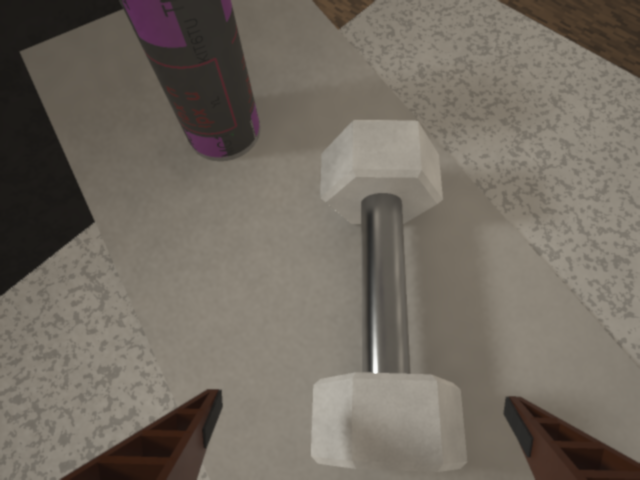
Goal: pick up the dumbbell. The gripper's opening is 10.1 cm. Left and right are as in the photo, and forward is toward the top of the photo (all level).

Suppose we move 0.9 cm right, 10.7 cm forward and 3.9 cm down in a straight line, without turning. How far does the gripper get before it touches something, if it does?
All the way
